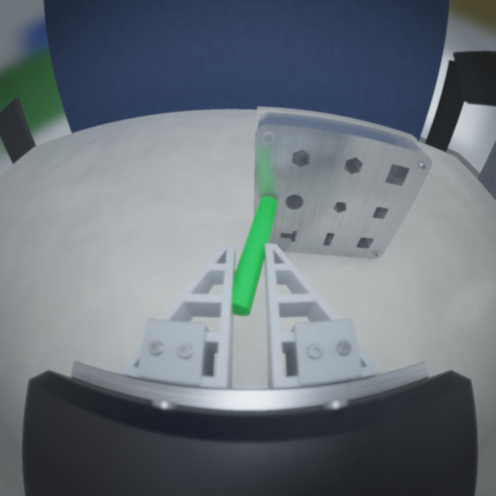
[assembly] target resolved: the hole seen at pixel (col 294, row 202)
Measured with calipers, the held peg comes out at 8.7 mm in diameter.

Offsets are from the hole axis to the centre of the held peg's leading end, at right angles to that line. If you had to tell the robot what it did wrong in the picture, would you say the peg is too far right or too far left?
I'd say it's too far left.

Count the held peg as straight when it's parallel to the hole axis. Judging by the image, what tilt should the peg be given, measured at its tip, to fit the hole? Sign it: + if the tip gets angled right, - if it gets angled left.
-7°
